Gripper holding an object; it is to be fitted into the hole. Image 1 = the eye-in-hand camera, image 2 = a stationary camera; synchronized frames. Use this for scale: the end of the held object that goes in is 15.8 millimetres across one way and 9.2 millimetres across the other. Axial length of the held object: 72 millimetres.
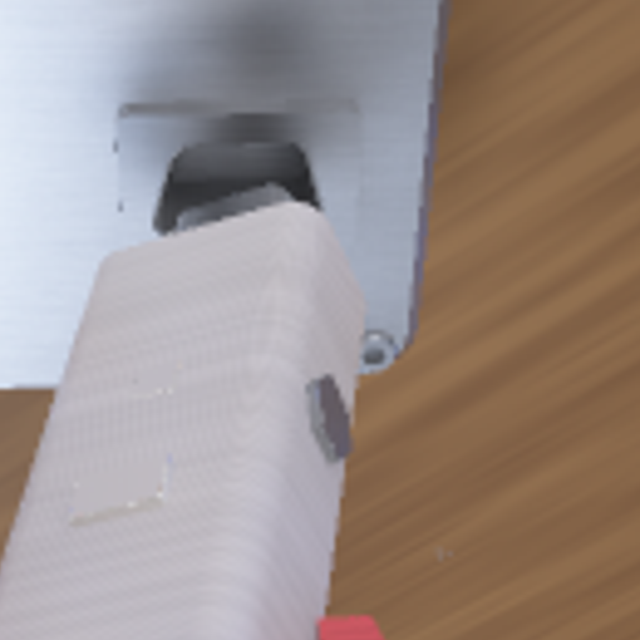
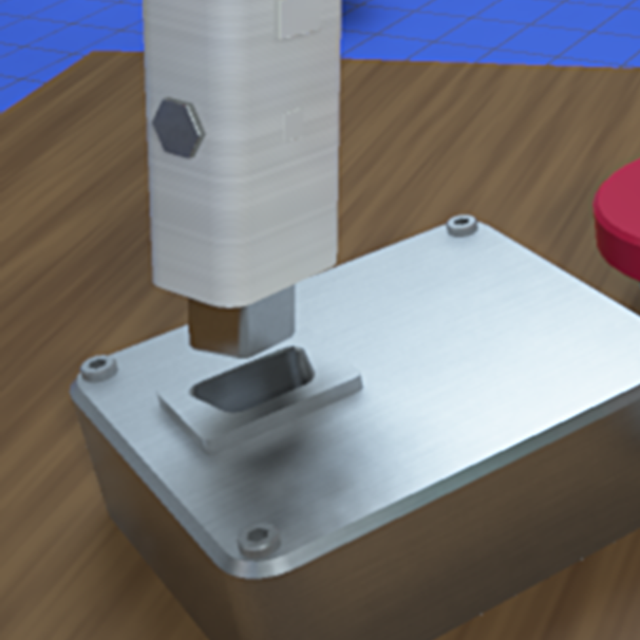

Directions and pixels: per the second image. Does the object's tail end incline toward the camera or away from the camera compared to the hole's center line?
Away
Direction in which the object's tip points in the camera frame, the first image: [0.11, -0.68, 0.73]
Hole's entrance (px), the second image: (258, 381)
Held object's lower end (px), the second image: (247, 339)
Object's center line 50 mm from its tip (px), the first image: (165, 577)
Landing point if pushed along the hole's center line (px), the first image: (240, 191)
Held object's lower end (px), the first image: (245, 231)
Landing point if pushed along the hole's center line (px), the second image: (257, 381)
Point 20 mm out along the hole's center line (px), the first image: (255, 306)
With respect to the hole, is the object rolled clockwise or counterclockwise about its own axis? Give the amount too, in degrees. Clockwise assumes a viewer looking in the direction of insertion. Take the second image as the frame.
Counterclockwise, 25°
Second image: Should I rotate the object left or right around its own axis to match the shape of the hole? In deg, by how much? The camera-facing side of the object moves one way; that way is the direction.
Left, 25°
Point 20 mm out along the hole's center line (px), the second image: (229, 262)
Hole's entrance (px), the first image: (239, 191)
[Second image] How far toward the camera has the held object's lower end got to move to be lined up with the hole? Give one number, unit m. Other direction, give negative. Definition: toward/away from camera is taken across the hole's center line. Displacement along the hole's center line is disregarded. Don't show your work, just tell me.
0.000
